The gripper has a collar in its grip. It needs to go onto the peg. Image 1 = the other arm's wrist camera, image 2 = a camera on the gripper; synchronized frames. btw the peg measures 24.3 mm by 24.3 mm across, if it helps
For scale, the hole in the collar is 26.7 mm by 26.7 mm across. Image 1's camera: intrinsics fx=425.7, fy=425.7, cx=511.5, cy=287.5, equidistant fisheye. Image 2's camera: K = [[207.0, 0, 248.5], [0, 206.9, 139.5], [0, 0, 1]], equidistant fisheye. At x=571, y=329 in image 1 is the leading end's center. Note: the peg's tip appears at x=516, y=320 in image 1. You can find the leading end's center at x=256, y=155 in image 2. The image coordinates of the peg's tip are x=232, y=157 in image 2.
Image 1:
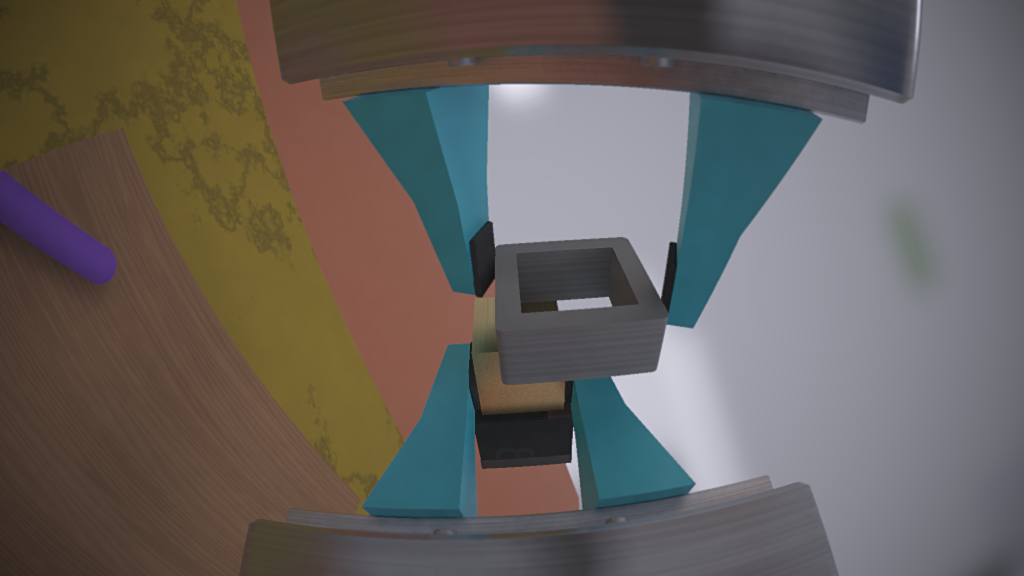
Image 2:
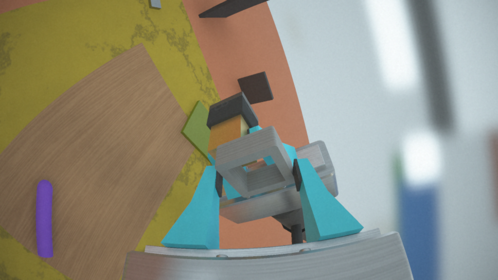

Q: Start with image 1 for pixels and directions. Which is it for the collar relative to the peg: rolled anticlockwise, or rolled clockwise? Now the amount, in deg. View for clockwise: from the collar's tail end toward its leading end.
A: 0°
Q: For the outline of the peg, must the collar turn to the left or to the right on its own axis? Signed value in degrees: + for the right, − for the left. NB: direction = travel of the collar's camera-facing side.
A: 0
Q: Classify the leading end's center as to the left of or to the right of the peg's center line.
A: right
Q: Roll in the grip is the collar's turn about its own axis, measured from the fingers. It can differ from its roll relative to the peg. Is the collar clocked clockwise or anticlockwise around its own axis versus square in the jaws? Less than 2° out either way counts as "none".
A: anticlockwise
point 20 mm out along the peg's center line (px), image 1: x=512, y=258
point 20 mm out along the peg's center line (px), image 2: x=232, y=181
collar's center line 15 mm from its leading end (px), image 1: x=572, y=282
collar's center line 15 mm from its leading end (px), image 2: x=257, y=173
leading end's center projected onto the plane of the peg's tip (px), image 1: x=571, y=329
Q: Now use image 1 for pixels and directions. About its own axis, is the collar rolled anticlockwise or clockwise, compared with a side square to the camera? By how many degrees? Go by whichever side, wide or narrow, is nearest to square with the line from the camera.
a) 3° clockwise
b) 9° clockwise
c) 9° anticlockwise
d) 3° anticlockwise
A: c
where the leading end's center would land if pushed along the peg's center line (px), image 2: x=256, y=155
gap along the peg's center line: 0.1 mm
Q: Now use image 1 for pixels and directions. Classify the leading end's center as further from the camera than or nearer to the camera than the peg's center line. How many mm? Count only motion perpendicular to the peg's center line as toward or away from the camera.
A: nearer, 4.2 mm
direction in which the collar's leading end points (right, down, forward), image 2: [-0.03, -0.68, 0.73]
